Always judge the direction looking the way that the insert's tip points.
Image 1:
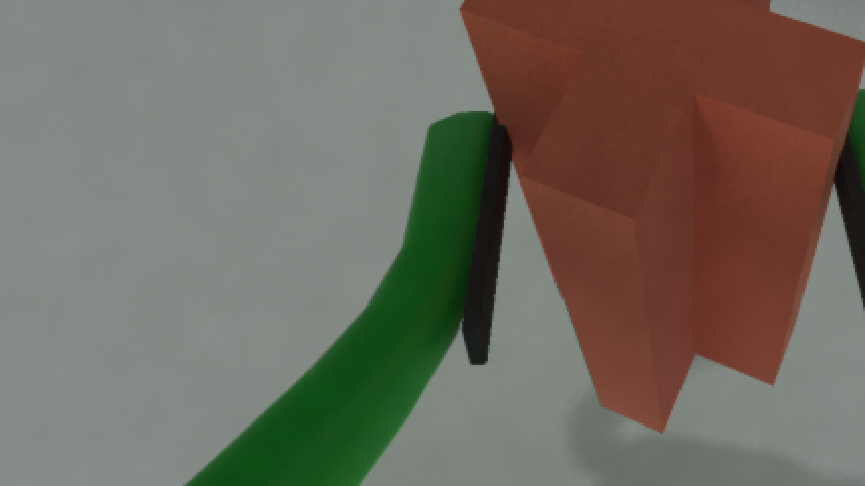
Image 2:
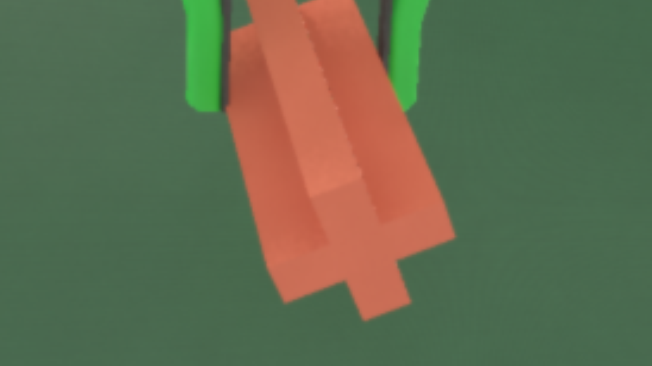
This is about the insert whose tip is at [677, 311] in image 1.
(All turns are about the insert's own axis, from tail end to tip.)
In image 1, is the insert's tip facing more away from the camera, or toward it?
Away
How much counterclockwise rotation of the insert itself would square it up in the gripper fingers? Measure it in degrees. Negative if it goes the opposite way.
+25.6
